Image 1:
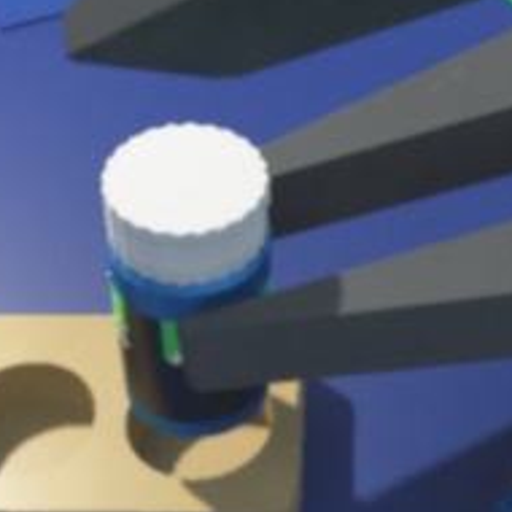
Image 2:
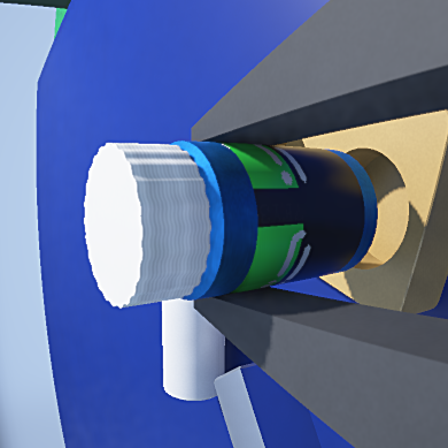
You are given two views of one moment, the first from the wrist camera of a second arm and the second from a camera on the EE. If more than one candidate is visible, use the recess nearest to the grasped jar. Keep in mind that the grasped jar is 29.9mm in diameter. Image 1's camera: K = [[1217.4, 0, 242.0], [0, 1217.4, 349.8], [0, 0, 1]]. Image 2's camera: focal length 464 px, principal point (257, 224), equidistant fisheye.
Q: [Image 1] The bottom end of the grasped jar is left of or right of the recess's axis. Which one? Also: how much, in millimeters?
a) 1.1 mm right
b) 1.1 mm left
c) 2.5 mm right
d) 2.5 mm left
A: a
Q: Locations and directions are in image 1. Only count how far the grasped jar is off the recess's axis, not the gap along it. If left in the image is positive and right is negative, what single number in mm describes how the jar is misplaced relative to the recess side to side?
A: -1.1 mm
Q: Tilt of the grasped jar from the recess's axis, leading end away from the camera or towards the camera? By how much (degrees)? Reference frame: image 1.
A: 1 degree away
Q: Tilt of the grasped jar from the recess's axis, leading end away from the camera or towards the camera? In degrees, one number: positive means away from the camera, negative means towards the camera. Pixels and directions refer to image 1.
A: 1
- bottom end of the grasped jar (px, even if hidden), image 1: (198, 386)
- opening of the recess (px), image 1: (198, 417)
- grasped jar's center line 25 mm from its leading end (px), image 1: (192, 303)
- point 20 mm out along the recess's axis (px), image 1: (187, 356)
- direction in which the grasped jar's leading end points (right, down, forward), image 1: [0.01, 0.65, 0.76]
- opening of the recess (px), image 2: (360, 208)
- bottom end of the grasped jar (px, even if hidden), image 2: (333, 211)
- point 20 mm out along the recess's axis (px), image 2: (302, 209)
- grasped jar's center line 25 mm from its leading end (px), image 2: (253, 216)
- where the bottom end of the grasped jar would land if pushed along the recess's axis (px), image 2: (363, 210)
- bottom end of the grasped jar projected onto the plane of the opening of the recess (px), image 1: (203, 418)
